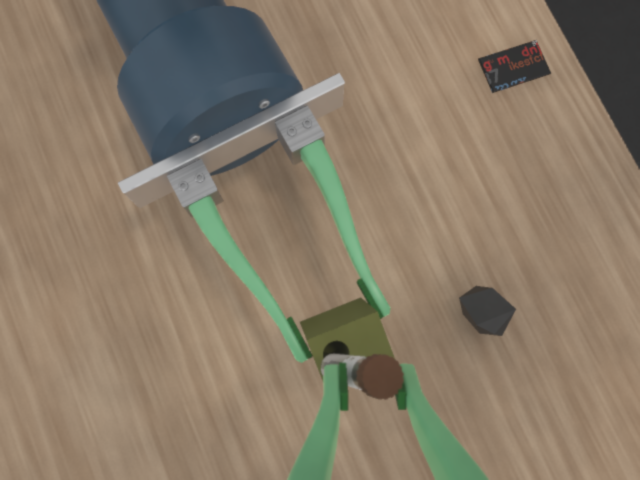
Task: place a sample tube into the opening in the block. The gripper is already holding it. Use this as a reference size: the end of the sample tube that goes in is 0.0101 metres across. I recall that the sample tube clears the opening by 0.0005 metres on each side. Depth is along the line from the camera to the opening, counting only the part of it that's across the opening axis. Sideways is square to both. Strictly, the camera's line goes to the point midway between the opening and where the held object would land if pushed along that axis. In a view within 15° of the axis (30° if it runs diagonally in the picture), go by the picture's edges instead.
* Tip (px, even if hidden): [333, 367]
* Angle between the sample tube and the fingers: 28.5°
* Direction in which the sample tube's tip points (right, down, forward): [-0.26, 0.15, 0.95]
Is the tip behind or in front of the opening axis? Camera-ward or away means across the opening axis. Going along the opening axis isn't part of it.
In front
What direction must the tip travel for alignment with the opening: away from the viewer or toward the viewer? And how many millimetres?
3 mm away
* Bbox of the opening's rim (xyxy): [322, 340, 349, 367]
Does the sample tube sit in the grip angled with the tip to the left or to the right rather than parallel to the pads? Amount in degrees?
15.6° left
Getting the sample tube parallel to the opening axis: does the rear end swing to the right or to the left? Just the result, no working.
Left
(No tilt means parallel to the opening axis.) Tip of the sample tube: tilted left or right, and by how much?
Left by 12.9°
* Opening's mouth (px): [336, 353]
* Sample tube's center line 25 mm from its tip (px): [354, 371]
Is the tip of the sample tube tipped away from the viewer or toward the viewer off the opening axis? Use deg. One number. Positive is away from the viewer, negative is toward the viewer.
7.6
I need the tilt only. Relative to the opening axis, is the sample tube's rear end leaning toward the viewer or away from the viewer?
Toward
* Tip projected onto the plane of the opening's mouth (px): [325, 352]
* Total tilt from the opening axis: 15.0°
